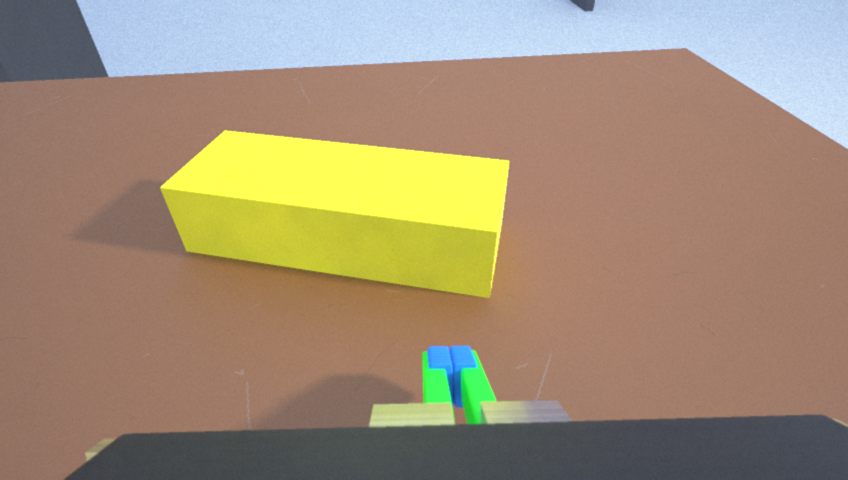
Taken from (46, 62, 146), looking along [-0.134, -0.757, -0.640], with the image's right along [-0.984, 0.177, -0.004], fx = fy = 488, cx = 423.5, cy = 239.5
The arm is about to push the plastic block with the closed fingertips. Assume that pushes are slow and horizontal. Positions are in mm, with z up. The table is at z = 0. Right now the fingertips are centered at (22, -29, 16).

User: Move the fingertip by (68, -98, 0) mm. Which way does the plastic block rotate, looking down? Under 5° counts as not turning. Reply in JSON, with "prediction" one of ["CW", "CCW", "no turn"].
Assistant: {"prediction": "CW"}

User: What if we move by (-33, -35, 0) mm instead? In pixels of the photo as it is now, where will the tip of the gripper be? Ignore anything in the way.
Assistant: (512, 277)

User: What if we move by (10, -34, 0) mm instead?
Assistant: (402, 294)

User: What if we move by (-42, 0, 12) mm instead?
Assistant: (581, 322)
